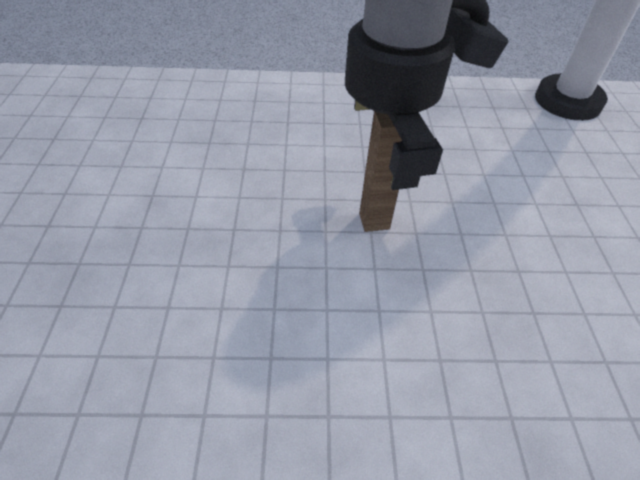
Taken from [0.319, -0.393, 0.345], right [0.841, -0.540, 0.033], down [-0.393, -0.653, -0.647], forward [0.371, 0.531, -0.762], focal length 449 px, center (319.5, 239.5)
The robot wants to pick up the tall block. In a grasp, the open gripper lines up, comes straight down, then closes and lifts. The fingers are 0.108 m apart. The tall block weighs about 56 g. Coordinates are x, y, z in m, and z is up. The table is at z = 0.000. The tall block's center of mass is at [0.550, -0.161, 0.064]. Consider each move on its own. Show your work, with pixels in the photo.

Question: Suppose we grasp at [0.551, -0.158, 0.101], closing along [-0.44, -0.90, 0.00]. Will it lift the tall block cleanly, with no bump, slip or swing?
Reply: Open fingertips: [375, 106] and [402, 182]
Their height above the table: 0.101 m
Way in: clear.
The fingers overlap it by 0.027 m from their tips.
Width at the pads: 0.026 m
Once gripped, the pads press on it head-on.
Weight: about 56 g
Center of mass: [382, 175], 0.000 m horizontally from the middle of where it's gripped
The pads can hold that.
Answer: Yes

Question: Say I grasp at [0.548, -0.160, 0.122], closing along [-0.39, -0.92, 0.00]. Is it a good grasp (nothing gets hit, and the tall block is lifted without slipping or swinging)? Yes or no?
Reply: Open fingertips: [374, 89] and [409, 166]
Their height above the table: 0.122 m
Way in: clear.
The fingers overlap it by 0.006 m from their tips.
Width at the pads: 0.026 m
Once gripped, the pads press on it head-on.
Weight: about 56 g
Center of mass: [382, 175], 0.002 m horizontally from the middle of where it's gripped
The pads can hold that.
Answer: Yes
